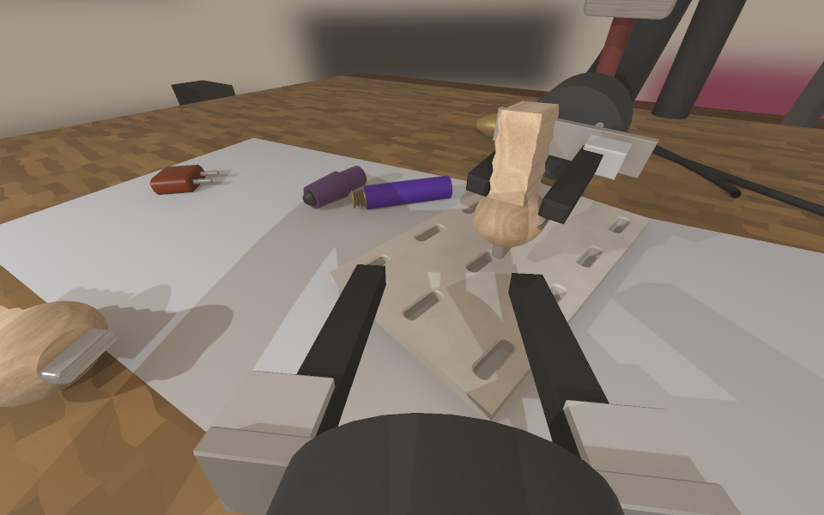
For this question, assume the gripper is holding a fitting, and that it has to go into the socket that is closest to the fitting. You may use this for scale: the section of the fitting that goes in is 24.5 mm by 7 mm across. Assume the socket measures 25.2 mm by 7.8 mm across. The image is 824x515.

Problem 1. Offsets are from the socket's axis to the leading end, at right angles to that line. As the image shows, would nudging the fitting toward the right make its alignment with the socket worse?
Yes

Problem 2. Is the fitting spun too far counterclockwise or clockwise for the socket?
Counterclockwise

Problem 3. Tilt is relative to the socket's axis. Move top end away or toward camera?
toward

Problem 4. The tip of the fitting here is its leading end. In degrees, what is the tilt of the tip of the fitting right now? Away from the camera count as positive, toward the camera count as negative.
-1.9°
